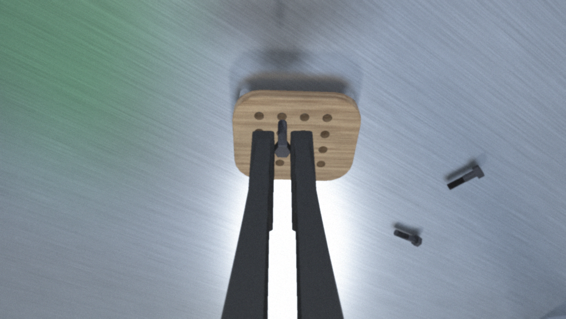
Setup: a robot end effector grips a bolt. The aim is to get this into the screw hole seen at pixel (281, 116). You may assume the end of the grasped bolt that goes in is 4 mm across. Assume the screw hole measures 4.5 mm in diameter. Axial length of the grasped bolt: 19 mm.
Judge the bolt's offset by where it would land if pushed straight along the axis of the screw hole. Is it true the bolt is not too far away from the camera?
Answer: Yes
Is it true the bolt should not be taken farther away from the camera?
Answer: No
